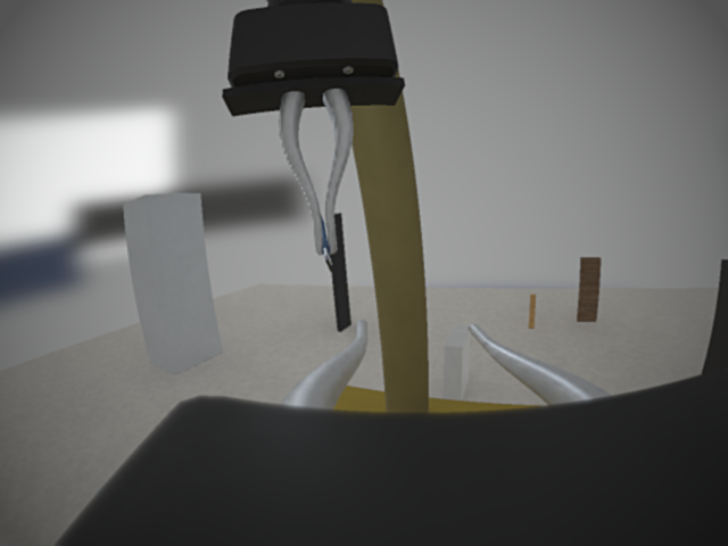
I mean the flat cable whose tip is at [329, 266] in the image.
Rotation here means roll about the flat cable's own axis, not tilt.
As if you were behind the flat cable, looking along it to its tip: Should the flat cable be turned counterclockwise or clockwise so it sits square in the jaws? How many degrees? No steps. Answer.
counterclockwise, 17 degrees
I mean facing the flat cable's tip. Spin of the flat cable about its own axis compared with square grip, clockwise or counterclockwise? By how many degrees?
counterclockwise, 17 degrees
